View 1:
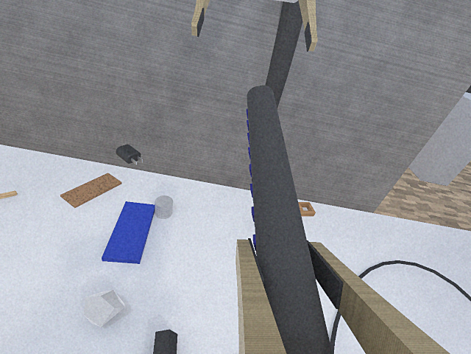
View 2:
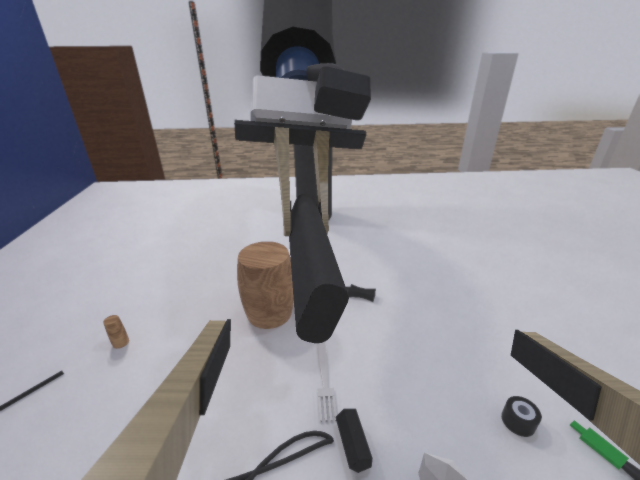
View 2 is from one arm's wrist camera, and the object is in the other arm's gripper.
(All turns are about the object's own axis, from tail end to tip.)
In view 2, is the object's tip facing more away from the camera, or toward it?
Toward
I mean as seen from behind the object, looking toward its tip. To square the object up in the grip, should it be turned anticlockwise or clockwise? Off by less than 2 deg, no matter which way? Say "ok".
Clockwise
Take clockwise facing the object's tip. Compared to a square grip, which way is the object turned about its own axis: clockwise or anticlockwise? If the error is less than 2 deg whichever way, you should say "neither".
Clockwise
